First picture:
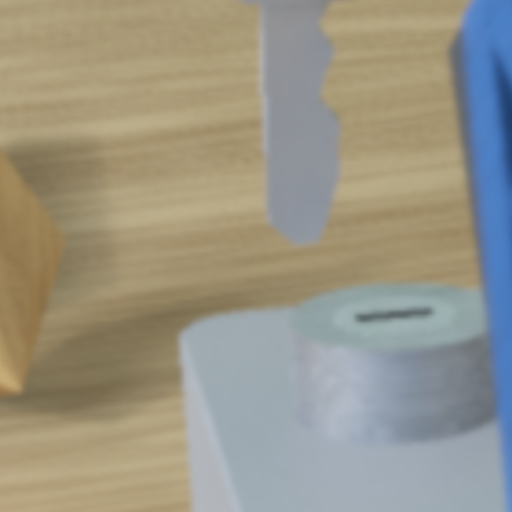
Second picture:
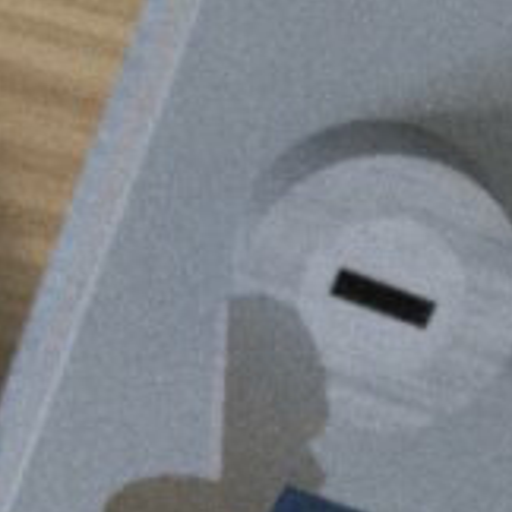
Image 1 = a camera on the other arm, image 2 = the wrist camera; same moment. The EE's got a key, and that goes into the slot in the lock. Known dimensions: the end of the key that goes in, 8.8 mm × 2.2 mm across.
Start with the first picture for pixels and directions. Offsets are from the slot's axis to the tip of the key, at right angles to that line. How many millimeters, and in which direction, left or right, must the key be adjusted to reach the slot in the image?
10 mm, right
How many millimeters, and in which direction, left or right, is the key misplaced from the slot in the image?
10 mm, left
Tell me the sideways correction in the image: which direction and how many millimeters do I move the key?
Right, 10 mm
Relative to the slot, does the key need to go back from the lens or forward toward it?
Back from the lens, 3 mm.
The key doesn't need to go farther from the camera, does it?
Yes, it does.
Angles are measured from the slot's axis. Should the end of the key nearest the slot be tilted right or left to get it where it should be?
right
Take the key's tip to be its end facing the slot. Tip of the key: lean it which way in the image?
Right
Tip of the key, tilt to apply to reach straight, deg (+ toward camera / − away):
9°
